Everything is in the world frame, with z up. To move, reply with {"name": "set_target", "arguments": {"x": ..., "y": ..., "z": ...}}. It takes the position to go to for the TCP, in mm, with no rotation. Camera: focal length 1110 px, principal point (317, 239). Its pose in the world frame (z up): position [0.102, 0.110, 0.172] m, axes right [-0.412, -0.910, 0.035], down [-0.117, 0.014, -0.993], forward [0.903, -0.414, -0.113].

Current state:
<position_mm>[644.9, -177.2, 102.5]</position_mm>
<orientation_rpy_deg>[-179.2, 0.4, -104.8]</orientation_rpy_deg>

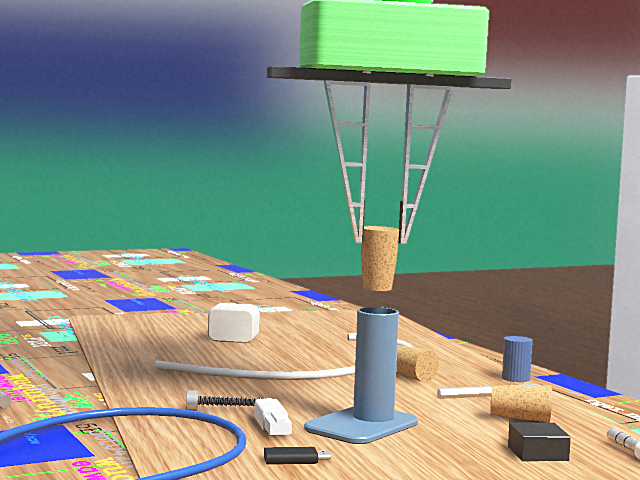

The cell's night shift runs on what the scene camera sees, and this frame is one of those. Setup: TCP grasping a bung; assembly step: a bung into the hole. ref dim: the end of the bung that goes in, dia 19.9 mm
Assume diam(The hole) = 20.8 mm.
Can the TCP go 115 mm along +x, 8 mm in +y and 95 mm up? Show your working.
Now at [644.9, -177.2, 102.5]
Move by [115.0, 8.0, 95.0]
x: 644.9 + 115.0 = 759.9
y: -177.2 + 8.0 = -169.2
z: 102.5 + 95.0 = 197.5
=> {"name": "set_target", "arguments": {"x": 759.9, "y": -169.2, "z": 197.5}}
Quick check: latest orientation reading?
[-179.2, 0.4, -104.8]
